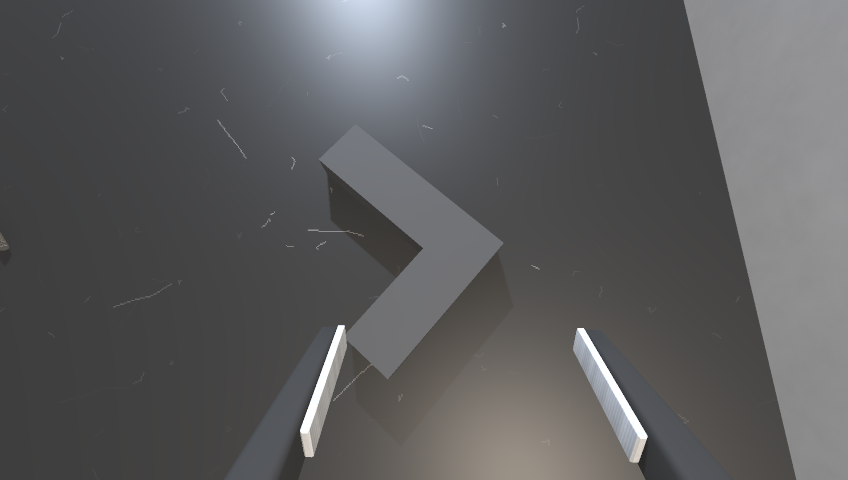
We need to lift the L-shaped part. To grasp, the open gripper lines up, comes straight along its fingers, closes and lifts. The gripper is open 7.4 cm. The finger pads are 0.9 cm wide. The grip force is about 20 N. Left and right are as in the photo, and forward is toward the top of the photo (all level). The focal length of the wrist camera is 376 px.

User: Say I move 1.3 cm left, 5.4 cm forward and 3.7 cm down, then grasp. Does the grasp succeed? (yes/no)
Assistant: no

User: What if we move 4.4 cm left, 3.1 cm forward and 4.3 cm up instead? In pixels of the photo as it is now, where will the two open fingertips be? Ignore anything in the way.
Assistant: (130, 198) and (439, 200)

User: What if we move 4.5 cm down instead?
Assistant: (367, 338) and (536, 340)

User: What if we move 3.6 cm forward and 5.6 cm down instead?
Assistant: (373, 263) and (523, 264)

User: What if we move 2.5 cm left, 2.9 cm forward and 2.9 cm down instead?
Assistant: (305, 265) and (481, 267)
